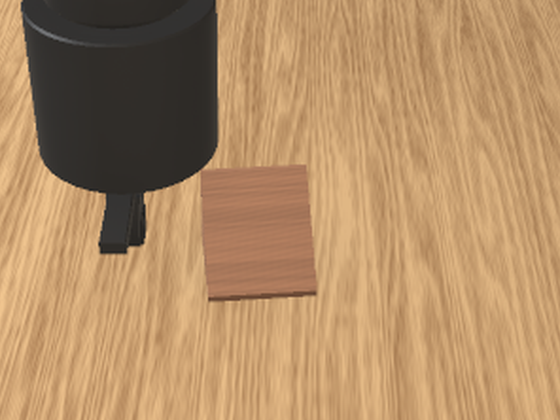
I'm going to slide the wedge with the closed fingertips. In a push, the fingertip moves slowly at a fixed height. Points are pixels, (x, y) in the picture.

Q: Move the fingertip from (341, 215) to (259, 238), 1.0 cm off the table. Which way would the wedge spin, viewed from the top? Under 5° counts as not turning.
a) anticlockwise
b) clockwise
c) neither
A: c
